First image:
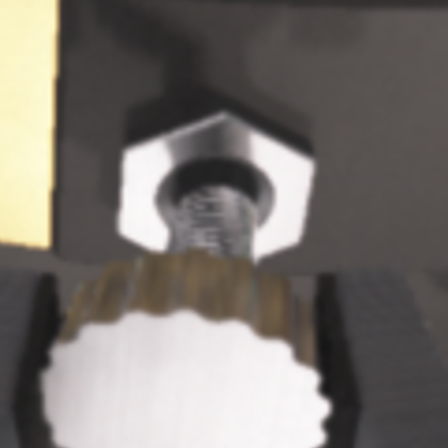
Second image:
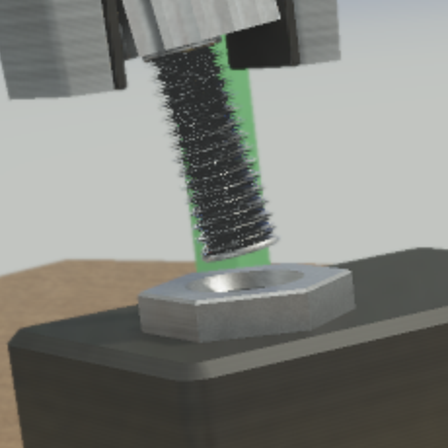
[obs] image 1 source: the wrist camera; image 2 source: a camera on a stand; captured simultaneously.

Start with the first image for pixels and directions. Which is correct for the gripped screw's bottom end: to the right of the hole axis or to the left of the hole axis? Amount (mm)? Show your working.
Leading end at (215, 219), hole at (215, 201)
Gap along the axis ≈ 3.5 mm
Pushed straight in, it lands at (214, 201)
Its miss has a component of 0.2 px left
Scale that way ≈ 8.52 px/mm
Offset = 0.2 / 8.52 = 0.0 mm
Answer: 0.0 mm

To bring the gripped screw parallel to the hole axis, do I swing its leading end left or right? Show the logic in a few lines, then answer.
Leading end at (215, 219)
30 mm back along its center line: (186, 382)
If it were straight, that would be at (224, 411)
The difference has a component of 36.8 px left
At about 11.65 px/mm, that's 36.8 / 11.65 = 3.2 mm
Its back end leans asin(3.2 / 30) = 6° that way, so its leading end points right
Answer: left

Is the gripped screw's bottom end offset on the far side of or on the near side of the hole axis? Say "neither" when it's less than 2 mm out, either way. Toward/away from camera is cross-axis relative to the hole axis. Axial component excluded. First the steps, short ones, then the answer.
The first image: leading end at (215, 219), hole at (215, 201)
The second image: leading end at (241, 251), hole at (244, 280)
Let g be the gap along the axis, d the offset away from the first image's camera, and s the offset to the right in the first image
s ≈ 0.0 mm
In the first image it looks 2.2 mm out along the axis: 0.61 g + 0.79 d = 2.2
In the second image it looks 3.5 mm out along the axis: 0.99 g - 0.12 d + 0.1 s = 3.5
Solving: g = 3.5 mm, d = 0.1 mm
Answer: neither

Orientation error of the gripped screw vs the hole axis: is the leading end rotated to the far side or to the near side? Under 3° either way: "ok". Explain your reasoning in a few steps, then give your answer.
Leading end at (215, 219)
30 mm back along its center line: (186, 382)
If it were straight, that would be at (224, 411)
The difference has a component of 26.7 px to the near side
At about 6.54 px/mm, that's 26.7 / 6.54 = 4.1 mm
Its back end leans asin(4.1 / 30) = 8° that way, so its leading end points to the far side
Answer: far side
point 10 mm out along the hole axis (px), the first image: (217, 253)
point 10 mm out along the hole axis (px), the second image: (235, 197)
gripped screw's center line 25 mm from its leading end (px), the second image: (180, 43)
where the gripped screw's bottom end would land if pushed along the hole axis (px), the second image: (245, 280)
